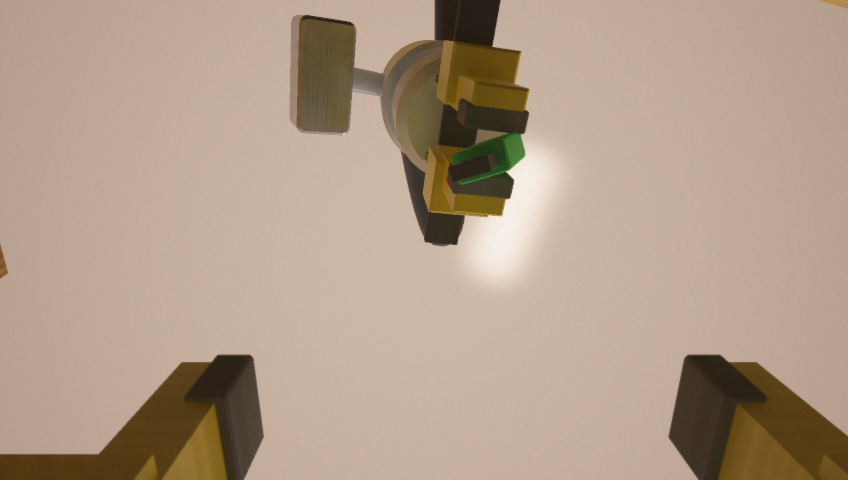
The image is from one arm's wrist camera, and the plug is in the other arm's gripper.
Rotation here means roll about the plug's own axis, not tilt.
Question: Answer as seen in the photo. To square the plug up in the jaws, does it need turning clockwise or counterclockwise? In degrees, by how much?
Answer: Clockwise, 28.5 degrees
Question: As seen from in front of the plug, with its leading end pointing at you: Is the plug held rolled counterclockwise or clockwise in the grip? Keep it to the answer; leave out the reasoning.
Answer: Counterclockwise
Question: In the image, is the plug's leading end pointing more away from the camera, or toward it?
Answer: Toward
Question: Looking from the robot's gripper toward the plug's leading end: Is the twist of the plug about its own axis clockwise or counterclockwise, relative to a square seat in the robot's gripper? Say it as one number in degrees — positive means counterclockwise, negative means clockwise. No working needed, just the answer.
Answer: -28.5
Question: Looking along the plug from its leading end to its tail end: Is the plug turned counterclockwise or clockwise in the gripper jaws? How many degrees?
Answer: Counterclockwise, 28.5 degrees
